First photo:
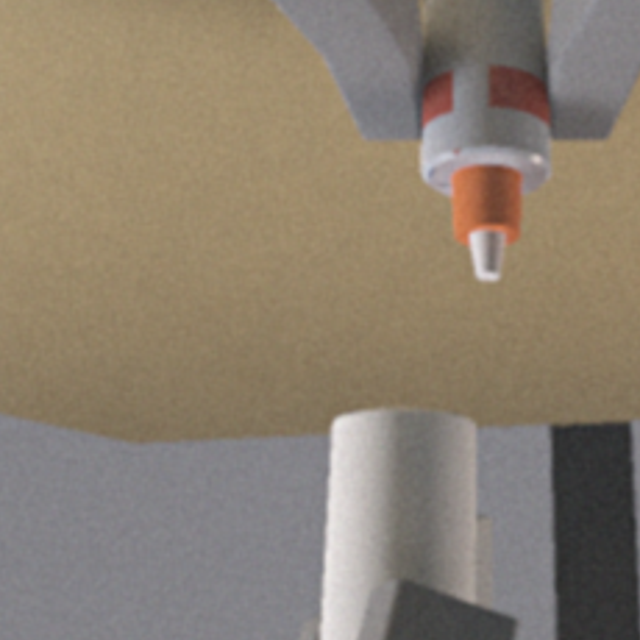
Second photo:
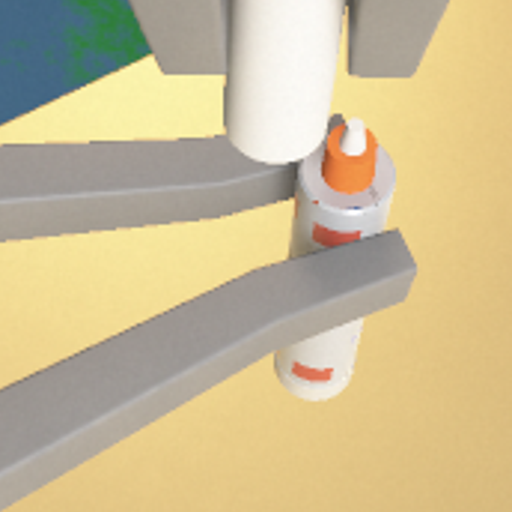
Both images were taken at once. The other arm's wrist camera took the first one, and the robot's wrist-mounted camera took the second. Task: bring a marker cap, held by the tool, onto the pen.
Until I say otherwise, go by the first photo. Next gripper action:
Shift the marker cap 9 mm right and 17 mm away from the camera. Then slide it straight on.
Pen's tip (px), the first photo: (488, 276)
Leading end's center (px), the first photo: (405, 423)
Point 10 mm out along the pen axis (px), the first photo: (489, 359)
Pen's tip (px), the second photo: (355, 125)
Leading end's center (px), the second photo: (275, 120)
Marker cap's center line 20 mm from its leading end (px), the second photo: (284, 26)
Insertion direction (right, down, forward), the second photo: [-0.06, 0.60, 0.80]
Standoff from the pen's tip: 21 mm
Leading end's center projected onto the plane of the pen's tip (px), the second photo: (267, 203)
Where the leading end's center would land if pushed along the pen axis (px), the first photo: (407, 224)
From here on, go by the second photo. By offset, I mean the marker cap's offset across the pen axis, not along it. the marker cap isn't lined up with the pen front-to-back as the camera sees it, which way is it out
forward, toward the camera
